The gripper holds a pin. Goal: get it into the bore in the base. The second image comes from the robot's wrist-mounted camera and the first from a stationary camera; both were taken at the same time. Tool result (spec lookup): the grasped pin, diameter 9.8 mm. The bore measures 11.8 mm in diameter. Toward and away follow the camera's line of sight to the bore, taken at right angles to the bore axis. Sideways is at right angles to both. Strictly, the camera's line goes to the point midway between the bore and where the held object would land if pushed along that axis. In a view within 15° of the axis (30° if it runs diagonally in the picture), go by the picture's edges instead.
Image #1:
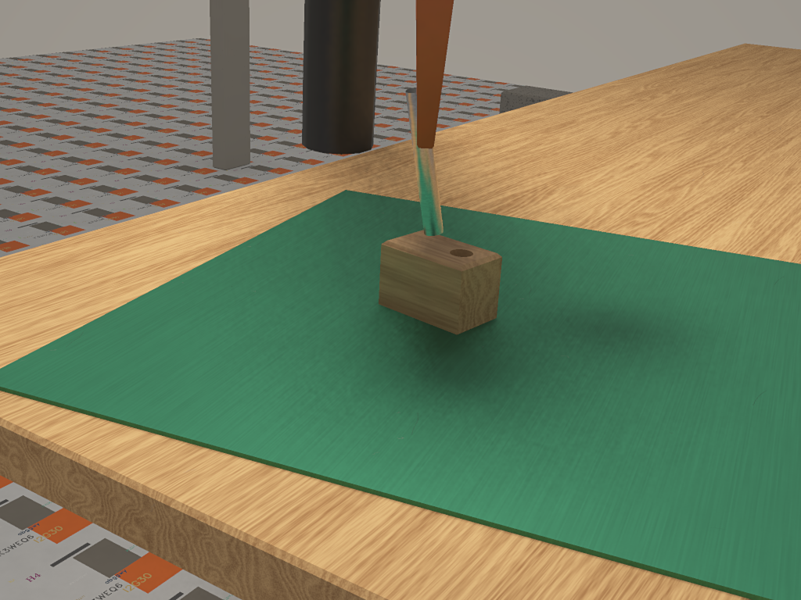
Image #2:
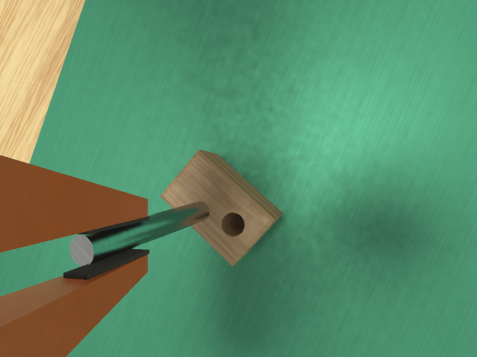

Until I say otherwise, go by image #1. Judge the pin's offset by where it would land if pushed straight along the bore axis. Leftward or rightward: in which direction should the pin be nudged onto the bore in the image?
Rightward
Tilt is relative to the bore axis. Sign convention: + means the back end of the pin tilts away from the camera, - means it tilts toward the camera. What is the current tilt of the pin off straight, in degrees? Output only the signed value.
-5
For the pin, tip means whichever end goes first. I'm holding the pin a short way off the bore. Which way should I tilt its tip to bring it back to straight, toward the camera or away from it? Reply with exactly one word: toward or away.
toward
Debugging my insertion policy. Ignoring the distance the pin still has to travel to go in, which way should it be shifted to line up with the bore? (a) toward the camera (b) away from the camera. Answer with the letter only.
a
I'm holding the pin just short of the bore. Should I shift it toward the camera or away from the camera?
I should shift it toward the camera.
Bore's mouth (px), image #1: [461, 253]
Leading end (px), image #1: [433, 232]
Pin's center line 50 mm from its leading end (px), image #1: [421, 135]
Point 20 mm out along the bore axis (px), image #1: [464, 214]
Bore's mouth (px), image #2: [233, 224]
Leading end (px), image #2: [200, 211]
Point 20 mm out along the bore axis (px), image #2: [221, 230]
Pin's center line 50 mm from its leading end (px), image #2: [130, 234]
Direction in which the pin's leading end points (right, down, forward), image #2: [0.40, -0.08, 0.91]
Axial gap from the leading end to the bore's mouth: 7.9 mm
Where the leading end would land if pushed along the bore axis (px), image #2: [205, 209]
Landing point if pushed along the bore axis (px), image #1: [432, 247]
